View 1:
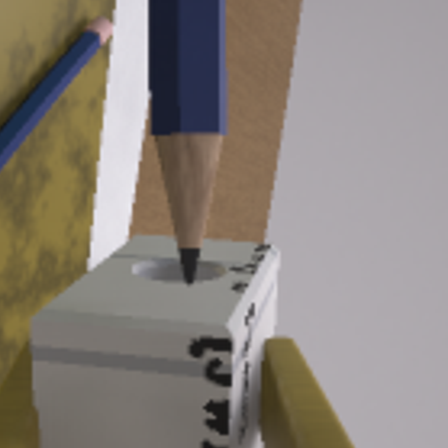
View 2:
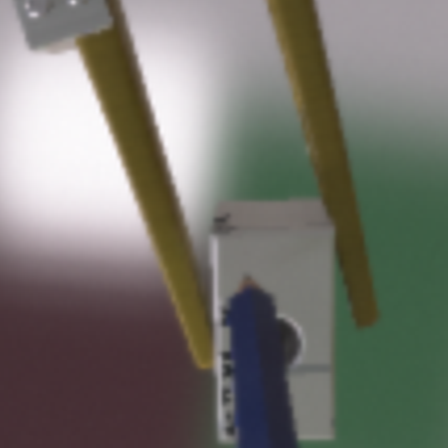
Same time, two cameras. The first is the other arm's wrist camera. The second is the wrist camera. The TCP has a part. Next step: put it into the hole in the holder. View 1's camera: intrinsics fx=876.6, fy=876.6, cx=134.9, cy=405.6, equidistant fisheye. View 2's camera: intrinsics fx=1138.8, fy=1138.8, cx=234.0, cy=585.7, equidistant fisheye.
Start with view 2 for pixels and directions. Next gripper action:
Swing the part's tail end 2.7° left and 5.4° towards the camera, pivoting on its leading end. Move the part 4.8 mm right and 14.6 mm away from the camera. Then guide it straight in.
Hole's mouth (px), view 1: (179, 269)
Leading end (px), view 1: (189, 283)
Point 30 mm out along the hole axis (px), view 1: (182, 47)
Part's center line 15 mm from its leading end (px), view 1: (188, 157)
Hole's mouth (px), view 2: (272, 345)
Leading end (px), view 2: (247, 276)
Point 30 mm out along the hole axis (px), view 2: (274, 396)
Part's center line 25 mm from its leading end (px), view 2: (253, 324)
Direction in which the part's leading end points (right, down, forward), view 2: [-0.03, -0.57, 0.82]
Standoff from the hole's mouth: 2.3 mm
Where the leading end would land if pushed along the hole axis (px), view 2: (247, 273)
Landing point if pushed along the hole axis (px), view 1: (189, 302)
